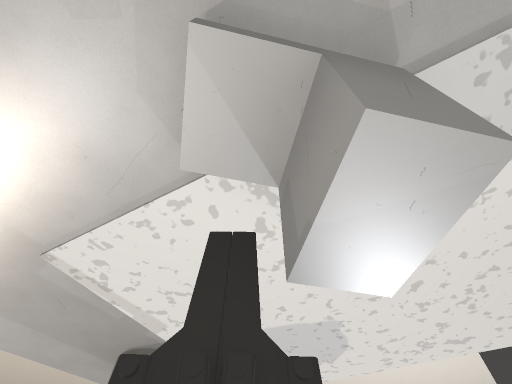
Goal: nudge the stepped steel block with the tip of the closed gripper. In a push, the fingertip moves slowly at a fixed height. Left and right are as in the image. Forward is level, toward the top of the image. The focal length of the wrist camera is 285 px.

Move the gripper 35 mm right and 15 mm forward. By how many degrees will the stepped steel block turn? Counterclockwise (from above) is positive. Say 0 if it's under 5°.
30

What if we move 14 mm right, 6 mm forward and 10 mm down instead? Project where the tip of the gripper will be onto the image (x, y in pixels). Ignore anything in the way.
[270, 221]
